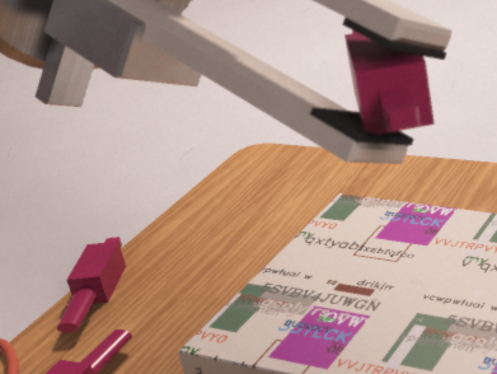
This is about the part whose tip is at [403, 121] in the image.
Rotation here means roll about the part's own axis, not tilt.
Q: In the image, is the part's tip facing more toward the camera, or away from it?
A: toward

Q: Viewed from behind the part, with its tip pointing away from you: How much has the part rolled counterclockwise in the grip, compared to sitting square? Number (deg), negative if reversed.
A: -29

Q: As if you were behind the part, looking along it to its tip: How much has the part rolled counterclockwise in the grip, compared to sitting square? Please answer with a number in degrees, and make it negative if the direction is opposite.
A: -29

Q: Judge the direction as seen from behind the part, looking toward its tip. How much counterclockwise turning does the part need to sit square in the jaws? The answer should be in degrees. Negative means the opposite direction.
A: 29
